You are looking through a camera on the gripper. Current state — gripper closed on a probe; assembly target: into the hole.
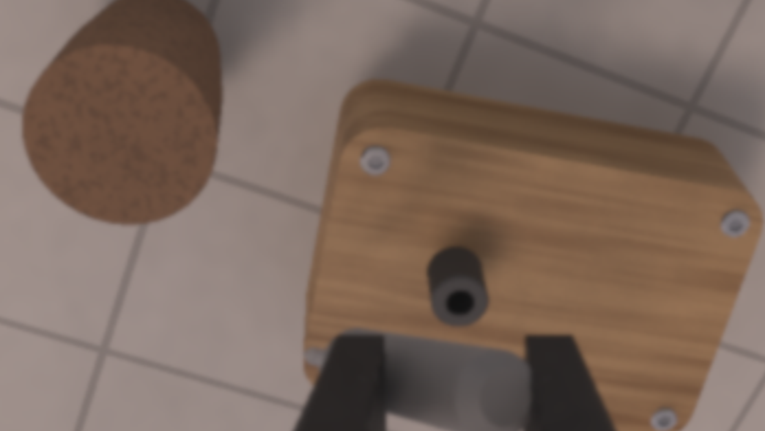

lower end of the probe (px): (303, 353)
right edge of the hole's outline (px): (475, 302)
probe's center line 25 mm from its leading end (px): (368, 368)
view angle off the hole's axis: 29 degrees
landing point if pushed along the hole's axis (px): (304, 331)

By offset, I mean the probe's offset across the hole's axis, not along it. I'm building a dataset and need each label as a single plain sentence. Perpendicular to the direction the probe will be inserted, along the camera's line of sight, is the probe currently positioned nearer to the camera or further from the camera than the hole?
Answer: It is positioned further from the camera.

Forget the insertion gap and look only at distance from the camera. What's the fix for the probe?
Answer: Move it toward the camera.

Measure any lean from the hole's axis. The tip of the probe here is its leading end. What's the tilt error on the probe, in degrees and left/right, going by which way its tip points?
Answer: 25° left

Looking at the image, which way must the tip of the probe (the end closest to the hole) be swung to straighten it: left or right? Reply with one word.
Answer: right

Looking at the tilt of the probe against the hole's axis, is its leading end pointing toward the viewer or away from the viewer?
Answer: away
